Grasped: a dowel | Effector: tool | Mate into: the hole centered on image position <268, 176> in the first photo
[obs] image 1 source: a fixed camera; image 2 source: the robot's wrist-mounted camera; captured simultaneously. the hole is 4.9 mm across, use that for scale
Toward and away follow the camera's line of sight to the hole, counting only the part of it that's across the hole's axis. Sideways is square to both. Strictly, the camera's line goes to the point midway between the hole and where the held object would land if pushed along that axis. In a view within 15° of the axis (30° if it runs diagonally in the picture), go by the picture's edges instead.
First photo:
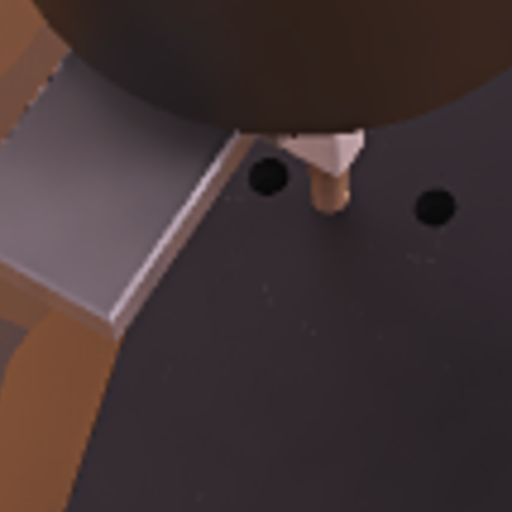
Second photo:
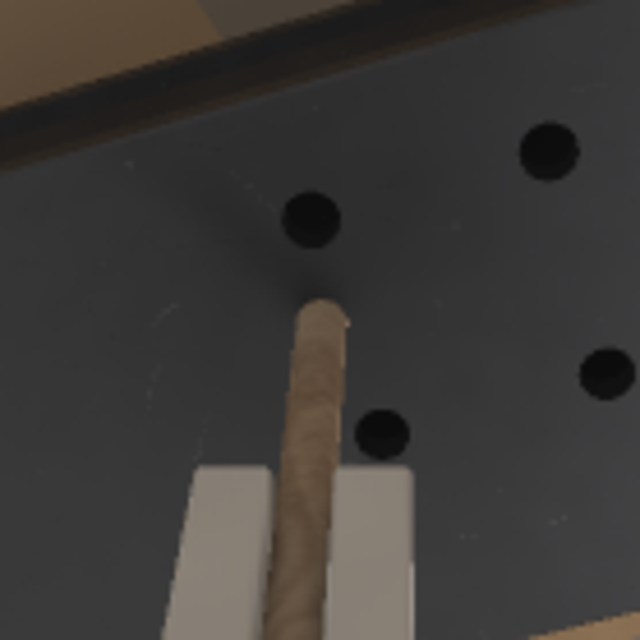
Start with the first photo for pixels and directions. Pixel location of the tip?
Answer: (330, 196)

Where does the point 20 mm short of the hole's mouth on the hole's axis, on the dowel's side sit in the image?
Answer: (240, 98)

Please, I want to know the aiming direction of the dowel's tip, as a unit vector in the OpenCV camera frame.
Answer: [-0.06, 0.47, 0.88]

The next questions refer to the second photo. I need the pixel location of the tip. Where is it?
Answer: (321, 322)

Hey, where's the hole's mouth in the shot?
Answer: (311, 220)

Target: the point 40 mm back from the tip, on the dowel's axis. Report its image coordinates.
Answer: (296, 614)

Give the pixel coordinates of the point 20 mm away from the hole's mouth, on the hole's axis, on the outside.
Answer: (296, 304)

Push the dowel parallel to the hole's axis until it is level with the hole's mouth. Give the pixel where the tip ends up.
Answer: (322, 316)

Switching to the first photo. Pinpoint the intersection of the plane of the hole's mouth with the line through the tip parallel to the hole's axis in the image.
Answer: (332, 201)

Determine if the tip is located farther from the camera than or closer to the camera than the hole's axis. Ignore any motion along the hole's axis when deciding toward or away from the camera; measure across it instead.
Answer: closer

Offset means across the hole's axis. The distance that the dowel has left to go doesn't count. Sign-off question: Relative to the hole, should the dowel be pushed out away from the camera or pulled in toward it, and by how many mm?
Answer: Out away from the camera, 6 mm

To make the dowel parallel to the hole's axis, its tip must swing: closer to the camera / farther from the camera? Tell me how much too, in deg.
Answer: closer, 5°

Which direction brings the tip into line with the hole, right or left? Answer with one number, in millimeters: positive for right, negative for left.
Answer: -6

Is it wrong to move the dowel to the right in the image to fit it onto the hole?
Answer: Yes

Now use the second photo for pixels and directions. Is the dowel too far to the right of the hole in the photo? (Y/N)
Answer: Y
